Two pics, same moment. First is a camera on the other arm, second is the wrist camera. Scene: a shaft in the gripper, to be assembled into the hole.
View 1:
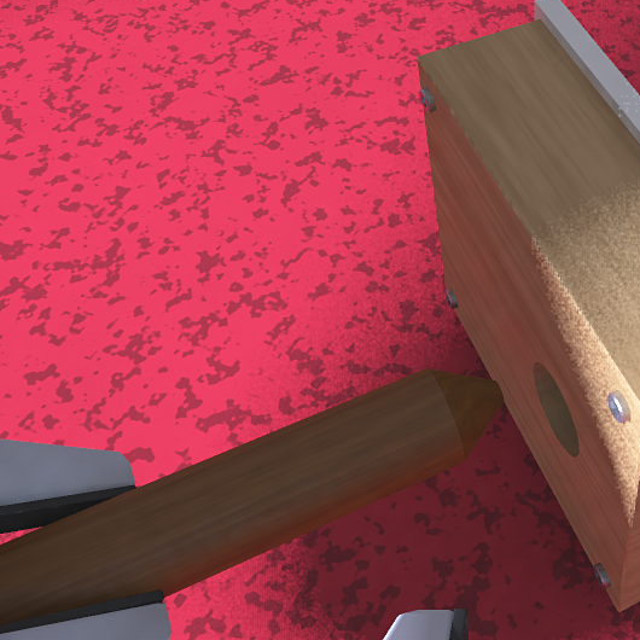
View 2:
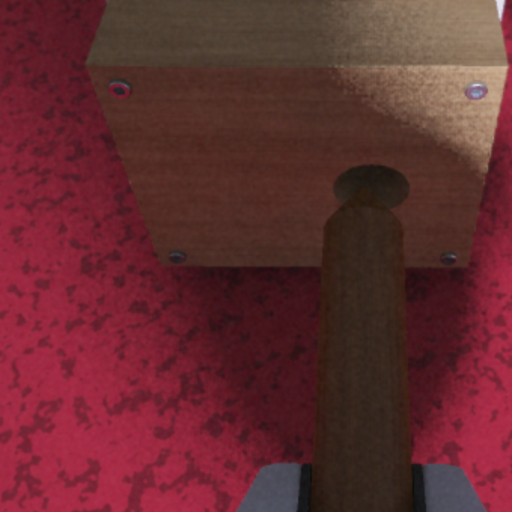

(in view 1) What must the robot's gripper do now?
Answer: Move the shaft 6.5 mm toward the bottom of the picture and 8.2 mm further from the camera. Then guide it straight in.
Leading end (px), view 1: (499, 391)
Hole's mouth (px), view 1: (555, 409)
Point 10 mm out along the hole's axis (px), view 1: (502, 433)
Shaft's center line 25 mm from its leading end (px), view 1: (351, 455)
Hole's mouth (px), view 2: (371, 189)
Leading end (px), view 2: (363, 193)
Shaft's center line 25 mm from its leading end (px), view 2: (362, 299)
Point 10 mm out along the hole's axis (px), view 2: (371, 225)
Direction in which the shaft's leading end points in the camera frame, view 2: [0.00, -0.76, 0.65]
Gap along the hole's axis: 9.3 mm
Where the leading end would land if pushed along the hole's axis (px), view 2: (363, 159)
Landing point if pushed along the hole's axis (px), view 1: (550, 368)
